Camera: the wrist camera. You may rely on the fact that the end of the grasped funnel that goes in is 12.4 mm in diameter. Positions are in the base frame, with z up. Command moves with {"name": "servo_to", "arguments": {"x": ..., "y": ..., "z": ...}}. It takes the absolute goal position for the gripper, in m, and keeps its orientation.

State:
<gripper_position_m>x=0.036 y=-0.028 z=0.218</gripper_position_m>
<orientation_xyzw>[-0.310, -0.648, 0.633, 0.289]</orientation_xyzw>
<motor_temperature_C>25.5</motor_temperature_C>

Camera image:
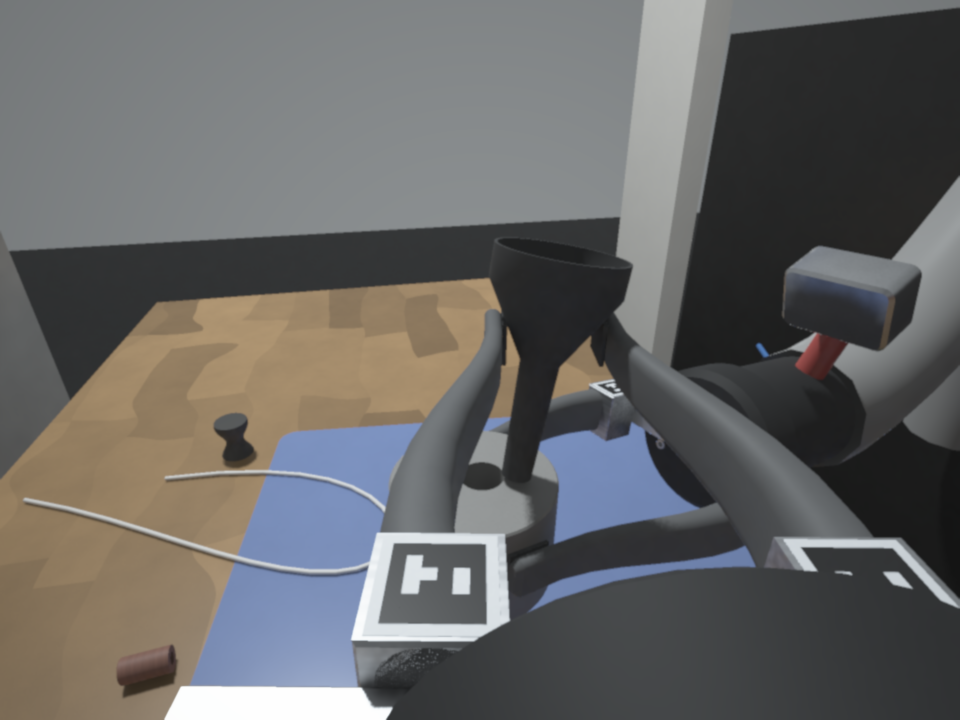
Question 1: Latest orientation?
[-0.310, -0.648, 0.633, 0.289]
